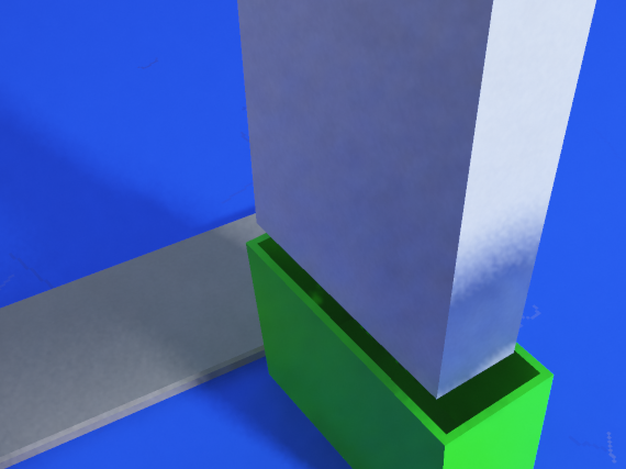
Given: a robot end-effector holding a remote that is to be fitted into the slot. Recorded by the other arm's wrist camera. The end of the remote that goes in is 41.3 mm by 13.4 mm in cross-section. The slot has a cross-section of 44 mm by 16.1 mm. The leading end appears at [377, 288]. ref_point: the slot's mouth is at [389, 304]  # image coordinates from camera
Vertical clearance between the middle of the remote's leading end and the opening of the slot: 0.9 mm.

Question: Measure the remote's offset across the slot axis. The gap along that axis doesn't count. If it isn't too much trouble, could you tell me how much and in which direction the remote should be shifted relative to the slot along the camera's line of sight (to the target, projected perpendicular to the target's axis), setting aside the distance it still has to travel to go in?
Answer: 2 mm toward the camera
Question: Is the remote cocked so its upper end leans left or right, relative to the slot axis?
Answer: right
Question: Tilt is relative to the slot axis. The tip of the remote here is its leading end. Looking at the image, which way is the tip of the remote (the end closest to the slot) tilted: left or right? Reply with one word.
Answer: left
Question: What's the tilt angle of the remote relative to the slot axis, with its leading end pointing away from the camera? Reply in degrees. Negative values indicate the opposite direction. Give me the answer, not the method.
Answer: -0.9
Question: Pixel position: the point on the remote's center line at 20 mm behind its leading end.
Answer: [383, 170]
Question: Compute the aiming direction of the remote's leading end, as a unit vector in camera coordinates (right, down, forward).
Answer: [-0.06, 0.64, 0.77]
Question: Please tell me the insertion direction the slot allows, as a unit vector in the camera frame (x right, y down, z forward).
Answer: [0.00, 0.63, 0.78]
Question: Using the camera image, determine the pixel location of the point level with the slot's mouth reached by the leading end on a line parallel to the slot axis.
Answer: [377, 292]
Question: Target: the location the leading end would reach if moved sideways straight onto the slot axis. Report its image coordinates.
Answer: [389, 300]
